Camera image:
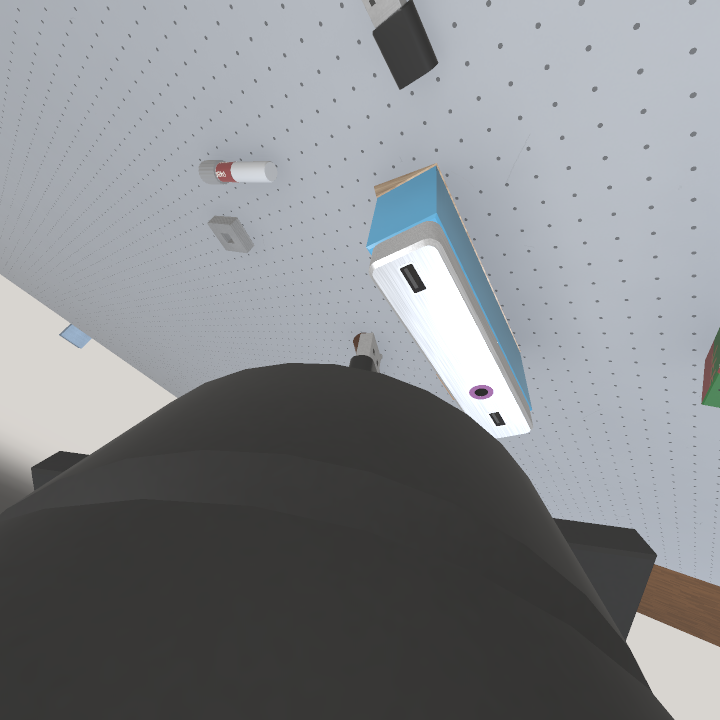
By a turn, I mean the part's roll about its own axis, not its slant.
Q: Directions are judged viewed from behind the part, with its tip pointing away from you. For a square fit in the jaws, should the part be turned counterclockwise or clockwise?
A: Clockwise
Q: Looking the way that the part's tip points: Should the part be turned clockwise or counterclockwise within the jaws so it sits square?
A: Clockwise
